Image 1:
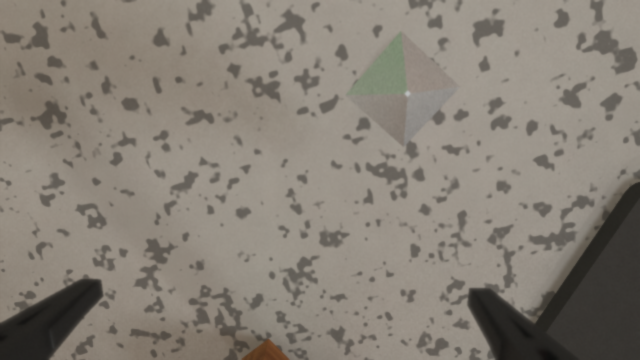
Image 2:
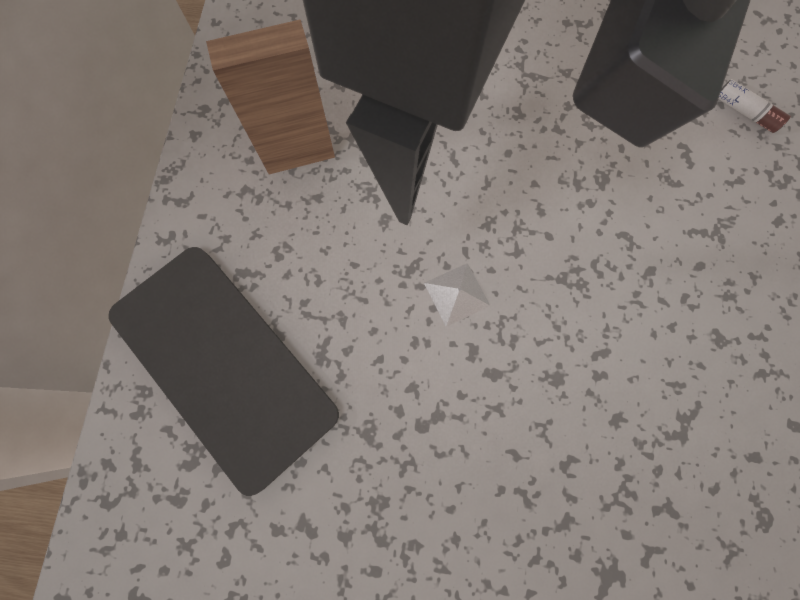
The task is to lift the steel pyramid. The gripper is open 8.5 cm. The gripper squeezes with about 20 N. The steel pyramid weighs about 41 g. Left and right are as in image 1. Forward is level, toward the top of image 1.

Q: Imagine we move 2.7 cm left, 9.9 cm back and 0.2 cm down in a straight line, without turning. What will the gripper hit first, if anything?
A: Nothing
